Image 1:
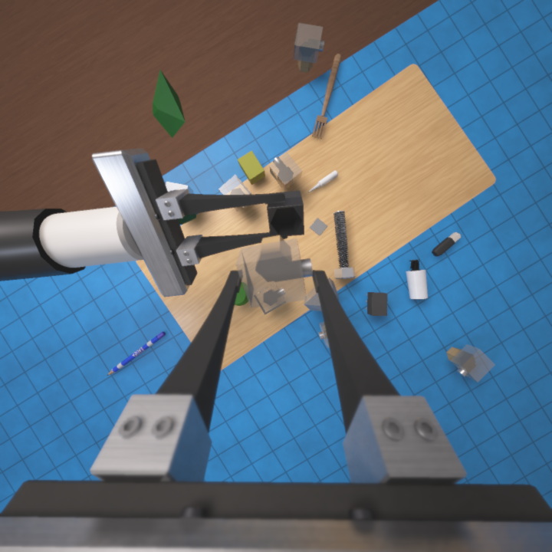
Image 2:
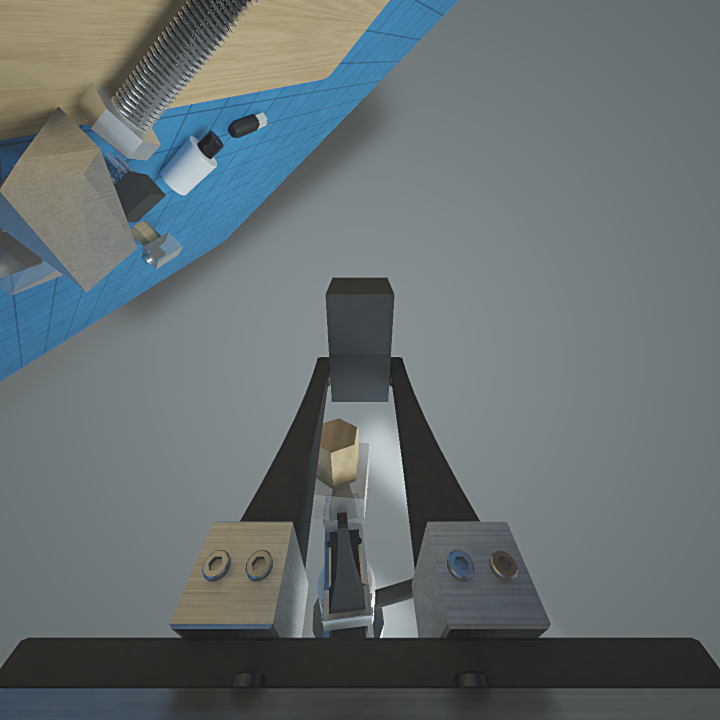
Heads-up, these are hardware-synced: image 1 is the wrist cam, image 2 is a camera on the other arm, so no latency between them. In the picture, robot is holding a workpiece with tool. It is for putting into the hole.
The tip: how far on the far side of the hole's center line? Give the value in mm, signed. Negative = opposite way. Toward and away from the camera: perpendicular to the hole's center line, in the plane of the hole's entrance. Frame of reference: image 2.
-10.2
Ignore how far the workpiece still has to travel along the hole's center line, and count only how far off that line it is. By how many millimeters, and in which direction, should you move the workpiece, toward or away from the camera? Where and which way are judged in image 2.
10.2 mm away from the camera
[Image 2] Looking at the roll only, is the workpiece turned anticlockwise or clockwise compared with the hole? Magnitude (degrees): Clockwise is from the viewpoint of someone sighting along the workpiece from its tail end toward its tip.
anticlockwise, 6°
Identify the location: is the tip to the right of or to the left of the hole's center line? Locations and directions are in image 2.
left
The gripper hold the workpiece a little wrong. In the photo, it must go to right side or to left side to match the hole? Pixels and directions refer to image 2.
Right side
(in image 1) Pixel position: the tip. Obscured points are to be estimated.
(274, 249)
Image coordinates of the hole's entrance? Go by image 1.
(286, 221)
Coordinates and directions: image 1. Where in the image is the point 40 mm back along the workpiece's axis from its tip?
(273, 276)
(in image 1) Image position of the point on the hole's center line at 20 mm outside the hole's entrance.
(286, 230)
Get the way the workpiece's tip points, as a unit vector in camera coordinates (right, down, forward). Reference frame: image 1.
[0.01, -0.56, 0.83]
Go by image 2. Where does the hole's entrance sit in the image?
(359, 385)
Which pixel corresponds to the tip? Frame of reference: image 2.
(335, 434)
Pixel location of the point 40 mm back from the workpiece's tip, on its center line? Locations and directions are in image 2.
(338, 481)
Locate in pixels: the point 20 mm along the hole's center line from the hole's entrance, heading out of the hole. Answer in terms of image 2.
(359, 414)
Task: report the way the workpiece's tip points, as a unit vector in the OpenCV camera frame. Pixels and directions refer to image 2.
[0.00, -0.87, -0.50]
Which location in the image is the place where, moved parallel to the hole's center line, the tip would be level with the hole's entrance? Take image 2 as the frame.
(333, 397)
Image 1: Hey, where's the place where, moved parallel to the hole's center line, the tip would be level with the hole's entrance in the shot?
(275, 237)
